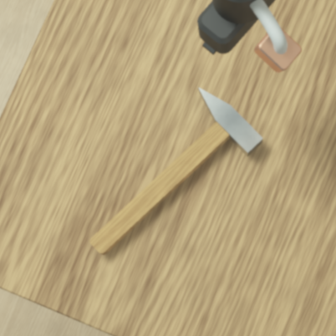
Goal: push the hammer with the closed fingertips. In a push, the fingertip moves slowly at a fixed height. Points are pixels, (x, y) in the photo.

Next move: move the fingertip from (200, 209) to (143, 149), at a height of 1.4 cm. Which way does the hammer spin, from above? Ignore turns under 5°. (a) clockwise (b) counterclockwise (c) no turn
a
